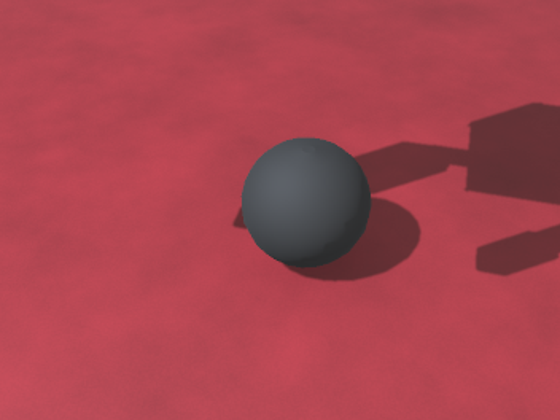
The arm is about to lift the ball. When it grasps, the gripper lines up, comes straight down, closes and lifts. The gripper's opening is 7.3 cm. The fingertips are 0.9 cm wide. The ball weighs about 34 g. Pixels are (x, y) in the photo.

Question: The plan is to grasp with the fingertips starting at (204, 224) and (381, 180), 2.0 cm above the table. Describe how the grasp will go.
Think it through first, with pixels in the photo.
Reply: Way in: clear.
The fingers overlap it by 2.8 cm from their tips.
Width at the pads: 4.7 cm
Once gripped, the pads press on it head-on.
Weight: about 34 g
Center of mass: (305, 202), 0.6 cm horizontally from the middle of where it's gripped
The pads can hold that.
Answer: It's held firmly, and lifts cleanly.
